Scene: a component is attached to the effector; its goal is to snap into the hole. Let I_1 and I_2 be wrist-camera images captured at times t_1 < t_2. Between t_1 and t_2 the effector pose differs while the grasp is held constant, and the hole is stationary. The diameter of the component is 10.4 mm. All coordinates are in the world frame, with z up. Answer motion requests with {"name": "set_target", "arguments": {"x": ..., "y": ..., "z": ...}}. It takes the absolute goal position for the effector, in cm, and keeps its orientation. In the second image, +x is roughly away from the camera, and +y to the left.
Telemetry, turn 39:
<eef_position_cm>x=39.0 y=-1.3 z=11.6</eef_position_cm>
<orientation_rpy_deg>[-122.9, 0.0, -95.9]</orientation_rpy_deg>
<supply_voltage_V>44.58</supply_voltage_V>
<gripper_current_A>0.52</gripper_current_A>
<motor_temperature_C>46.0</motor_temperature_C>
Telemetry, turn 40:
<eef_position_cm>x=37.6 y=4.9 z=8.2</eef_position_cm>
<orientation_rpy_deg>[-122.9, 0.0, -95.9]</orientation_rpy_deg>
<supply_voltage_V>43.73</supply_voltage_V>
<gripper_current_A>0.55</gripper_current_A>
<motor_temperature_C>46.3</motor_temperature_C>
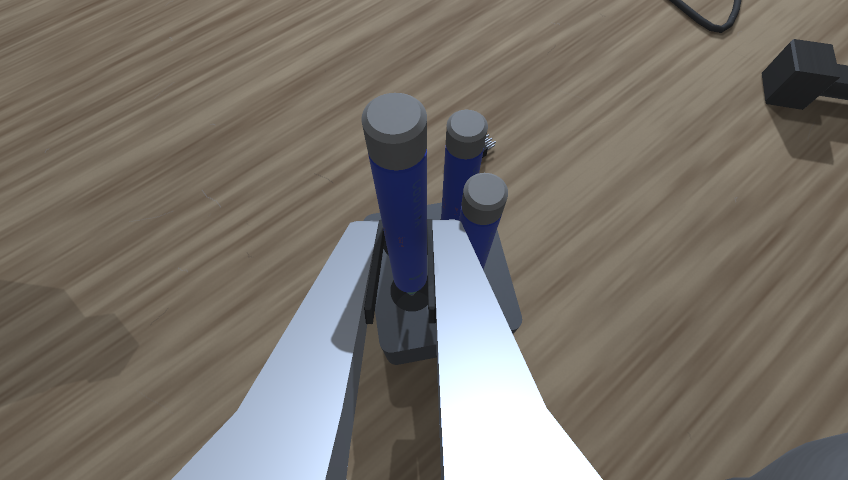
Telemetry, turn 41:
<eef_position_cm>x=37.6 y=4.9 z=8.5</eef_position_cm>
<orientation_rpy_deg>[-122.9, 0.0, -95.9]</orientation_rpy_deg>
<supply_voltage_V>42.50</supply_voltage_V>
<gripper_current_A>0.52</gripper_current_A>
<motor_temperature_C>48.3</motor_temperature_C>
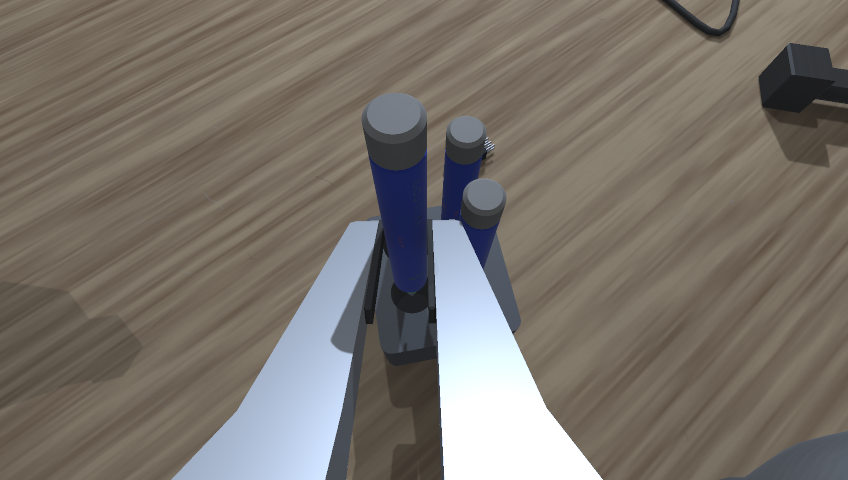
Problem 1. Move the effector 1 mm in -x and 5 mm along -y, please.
{"name": "set_target", "arguments": {"x": 37.5, "y": 4.4, "z": 8.5}}
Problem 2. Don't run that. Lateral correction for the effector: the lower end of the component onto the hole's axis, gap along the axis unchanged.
{"name": "set_target", "arguments": {"x": 38.0, "y": 4.9, "z": 8.5}}
